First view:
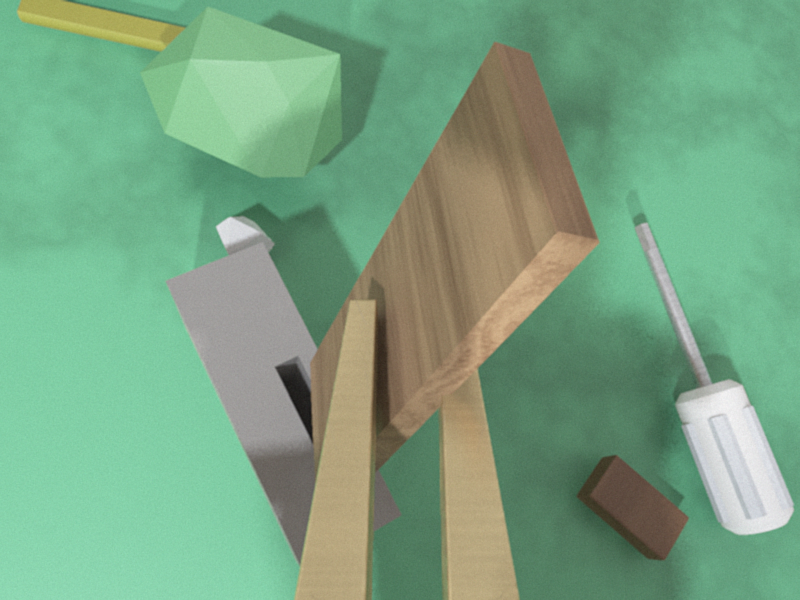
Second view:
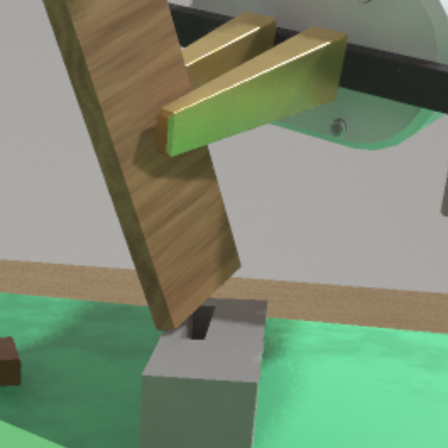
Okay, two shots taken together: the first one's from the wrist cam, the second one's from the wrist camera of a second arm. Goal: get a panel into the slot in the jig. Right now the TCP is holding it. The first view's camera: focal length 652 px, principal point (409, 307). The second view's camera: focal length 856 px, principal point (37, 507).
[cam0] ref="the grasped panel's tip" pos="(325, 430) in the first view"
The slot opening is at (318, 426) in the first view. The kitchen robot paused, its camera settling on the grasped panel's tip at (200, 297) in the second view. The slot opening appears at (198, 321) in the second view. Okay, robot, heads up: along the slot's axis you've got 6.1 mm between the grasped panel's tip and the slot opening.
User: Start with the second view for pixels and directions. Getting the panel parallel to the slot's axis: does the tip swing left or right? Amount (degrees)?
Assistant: Left, 20°
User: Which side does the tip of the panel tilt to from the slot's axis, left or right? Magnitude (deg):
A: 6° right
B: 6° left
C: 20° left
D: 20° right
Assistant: D
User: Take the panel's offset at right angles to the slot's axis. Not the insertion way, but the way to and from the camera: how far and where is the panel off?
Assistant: 2 mm too far from the camera
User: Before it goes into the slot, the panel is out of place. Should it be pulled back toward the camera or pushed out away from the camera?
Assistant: Pulled back
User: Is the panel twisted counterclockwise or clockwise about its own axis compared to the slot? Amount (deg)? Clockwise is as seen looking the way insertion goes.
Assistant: Clockwise, 27°
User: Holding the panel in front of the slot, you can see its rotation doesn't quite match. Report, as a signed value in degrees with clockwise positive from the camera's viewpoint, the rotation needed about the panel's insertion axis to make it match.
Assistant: -27 degrees
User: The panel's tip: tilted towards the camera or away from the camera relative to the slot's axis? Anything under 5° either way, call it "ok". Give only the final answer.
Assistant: Away
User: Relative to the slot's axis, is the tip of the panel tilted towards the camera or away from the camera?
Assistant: Away
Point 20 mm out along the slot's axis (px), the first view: (325, 414)
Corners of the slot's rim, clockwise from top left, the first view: (274, 366), (298, 355), (364, 487), (340, 500)
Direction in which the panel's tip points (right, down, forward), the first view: [-0.39, 0.55, 0.74]
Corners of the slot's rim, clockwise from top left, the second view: (193, 305), (216, 306), (204, 340), (179, 338)
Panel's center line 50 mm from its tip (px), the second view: (144, 116)
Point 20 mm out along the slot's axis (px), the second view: (203, 247)
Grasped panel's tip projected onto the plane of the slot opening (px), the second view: (199, 319)
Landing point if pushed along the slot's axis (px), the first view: (323, 433)
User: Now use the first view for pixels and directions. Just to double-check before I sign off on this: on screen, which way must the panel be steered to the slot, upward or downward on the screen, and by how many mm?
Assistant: Upward, 2 mm
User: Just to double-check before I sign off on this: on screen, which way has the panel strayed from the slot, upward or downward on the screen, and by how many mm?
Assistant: Downward, 2 mm
